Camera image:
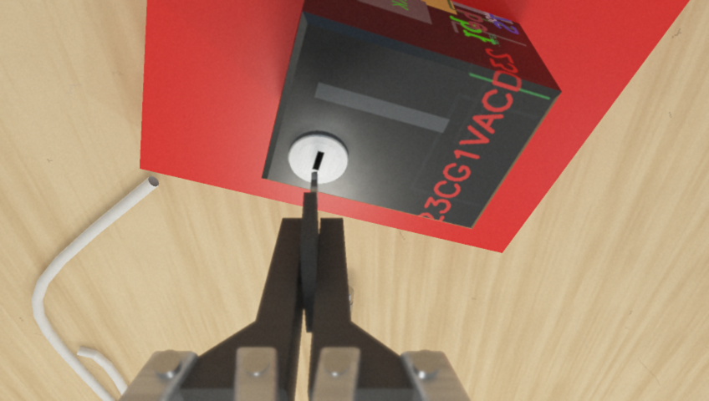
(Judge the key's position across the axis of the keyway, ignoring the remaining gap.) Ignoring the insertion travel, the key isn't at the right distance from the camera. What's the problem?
It's too far from the camera.

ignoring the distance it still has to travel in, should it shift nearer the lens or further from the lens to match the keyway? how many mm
nearer the lens, 4 mm

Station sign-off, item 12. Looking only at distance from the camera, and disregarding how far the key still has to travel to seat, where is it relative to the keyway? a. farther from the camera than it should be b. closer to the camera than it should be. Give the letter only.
a

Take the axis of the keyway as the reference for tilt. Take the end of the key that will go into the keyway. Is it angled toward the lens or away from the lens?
Away from the lens

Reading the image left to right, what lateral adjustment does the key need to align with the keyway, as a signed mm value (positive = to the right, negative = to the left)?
+1 mm

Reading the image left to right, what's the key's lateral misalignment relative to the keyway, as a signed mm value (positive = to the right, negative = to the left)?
-1 mm

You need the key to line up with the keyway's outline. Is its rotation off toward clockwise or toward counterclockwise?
It's off toward counterclockwise.

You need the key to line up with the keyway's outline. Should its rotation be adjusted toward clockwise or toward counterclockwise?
It should be adjusted toward clockwise.

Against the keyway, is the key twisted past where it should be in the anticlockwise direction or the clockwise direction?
anticlockwise

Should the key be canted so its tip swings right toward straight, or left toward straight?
Right

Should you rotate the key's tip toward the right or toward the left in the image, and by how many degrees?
Toward the right, 2°
